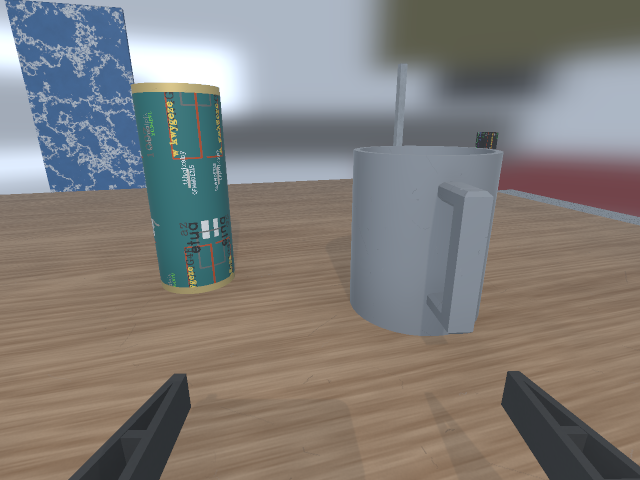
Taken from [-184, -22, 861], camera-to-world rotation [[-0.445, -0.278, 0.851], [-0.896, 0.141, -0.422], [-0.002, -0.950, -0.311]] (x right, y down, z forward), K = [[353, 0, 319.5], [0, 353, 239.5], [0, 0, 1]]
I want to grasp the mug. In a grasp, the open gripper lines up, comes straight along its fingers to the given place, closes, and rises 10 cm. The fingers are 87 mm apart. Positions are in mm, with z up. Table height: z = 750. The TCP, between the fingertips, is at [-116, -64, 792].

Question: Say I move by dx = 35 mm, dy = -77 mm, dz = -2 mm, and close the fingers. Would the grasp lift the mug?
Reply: Yes

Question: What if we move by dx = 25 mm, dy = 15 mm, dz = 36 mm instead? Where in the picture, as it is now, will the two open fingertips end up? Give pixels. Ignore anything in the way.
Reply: [107, 248] and [411, 246]

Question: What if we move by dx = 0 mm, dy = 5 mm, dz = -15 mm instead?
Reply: [175, 439] and [483, 437]

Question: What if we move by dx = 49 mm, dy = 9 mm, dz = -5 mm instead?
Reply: [150, 328] and [374, 326]

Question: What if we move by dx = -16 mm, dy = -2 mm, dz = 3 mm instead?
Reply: [206, 421] and [573, 418]

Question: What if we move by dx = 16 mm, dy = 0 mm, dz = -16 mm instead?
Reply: [188, 398] and [453, 396]

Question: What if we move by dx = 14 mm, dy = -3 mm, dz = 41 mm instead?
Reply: [174, 234] and [490, 232]

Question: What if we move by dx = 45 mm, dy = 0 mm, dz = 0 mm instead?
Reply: [173, 315] and [400, 313]

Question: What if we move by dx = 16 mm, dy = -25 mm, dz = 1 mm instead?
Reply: [259, 333] and [511, 331]
